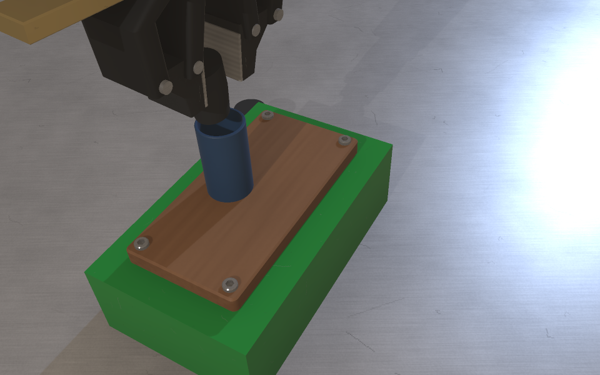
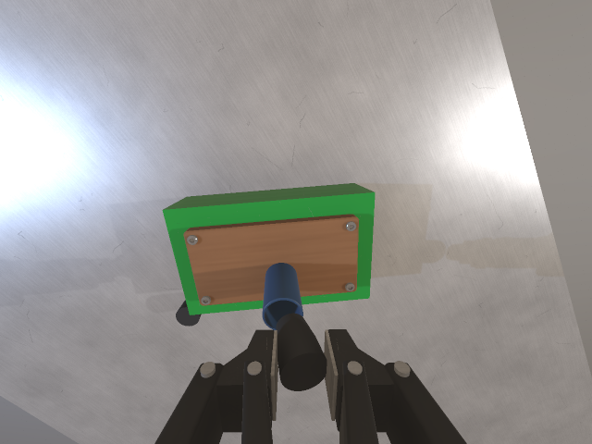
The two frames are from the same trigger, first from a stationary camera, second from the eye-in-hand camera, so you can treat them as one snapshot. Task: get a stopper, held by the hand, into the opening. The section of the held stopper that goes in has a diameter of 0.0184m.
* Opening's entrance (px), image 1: (219, 121)
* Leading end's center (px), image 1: (212, 111)
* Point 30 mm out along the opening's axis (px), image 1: (209, 58)
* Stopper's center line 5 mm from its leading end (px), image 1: (209, 102)
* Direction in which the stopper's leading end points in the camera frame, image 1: [0.12, 0.62, 0.78]
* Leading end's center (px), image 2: (290, 325)
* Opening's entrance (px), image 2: (282, 315)
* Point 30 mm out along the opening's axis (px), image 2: (285, 369)
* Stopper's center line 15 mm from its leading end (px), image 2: (298, 351)
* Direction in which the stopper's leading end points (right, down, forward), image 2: [-0.21, -0.31, 0.93]
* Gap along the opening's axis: 7.4 mm
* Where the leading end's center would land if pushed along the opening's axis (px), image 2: (289, 314)
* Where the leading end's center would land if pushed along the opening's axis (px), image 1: (214, 126)

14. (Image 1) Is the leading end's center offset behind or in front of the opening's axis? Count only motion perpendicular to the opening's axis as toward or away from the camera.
In front

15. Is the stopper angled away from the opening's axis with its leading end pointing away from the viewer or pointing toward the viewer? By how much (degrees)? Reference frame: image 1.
Away, 6.3°

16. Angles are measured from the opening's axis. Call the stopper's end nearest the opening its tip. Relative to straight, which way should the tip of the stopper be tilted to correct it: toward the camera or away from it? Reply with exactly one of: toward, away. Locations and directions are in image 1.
toward

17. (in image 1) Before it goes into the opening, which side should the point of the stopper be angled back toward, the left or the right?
It should be angled back toward the left.
